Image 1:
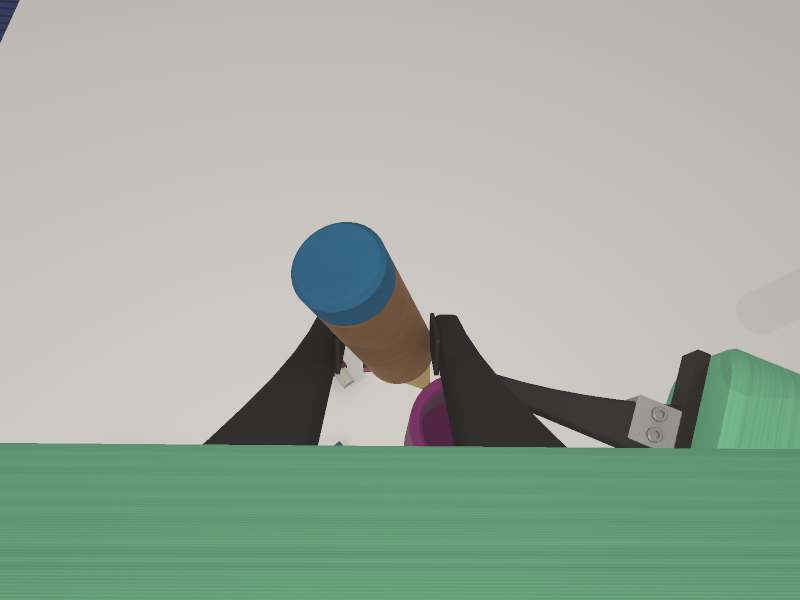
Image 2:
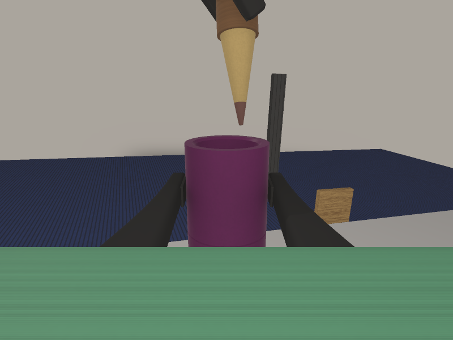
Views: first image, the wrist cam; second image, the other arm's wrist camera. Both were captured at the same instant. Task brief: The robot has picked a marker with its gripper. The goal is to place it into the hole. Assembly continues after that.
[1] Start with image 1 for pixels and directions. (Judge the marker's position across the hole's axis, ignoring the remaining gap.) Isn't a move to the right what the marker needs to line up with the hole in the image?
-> Yes

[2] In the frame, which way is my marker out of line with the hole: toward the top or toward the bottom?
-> top

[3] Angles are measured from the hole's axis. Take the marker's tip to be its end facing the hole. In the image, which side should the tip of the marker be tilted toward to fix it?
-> Left

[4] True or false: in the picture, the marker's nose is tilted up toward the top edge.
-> False

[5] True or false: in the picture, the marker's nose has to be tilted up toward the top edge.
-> True
